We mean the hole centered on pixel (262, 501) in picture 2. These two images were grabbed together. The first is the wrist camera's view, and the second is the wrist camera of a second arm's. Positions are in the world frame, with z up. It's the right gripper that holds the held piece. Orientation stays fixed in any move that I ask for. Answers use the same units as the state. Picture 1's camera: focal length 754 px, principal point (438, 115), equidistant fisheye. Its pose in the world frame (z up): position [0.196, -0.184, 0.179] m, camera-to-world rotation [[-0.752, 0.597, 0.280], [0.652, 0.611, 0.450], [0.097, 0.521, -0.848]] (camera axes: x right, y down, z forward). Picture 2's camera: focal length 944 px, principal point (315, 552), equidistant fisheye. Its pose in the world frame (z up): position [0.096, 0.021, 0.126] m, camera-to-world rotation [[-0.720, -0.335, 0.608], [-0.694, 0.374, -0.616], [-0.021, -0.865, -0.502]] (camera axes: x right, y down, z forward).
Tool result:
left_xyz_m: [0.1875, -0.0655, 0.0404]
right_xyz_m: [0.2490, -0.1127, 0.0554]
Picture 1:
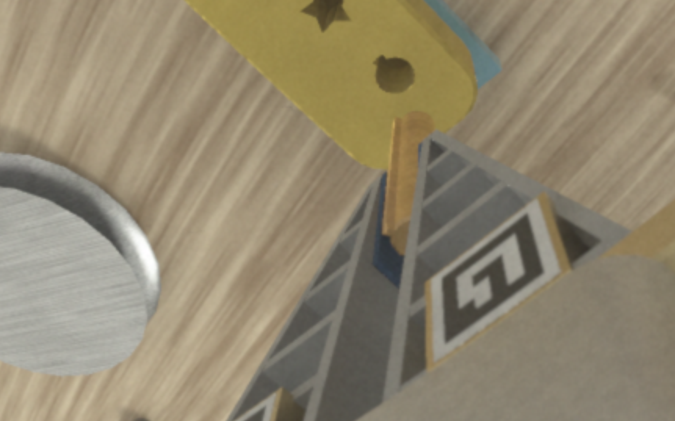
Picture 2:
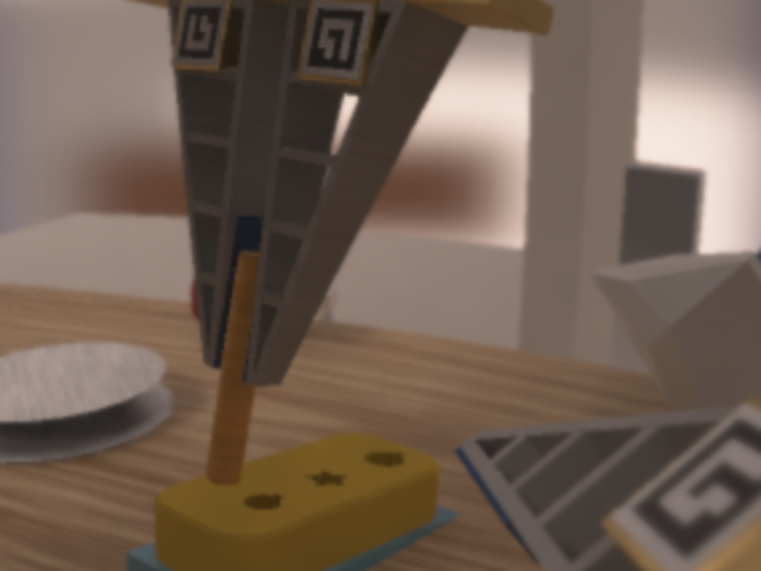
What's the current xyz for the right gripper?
[0.2490, -0.1127, 0.0554]
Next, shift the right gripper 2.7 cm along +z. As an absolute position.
[0.2490, -0.1127, 0.0824]
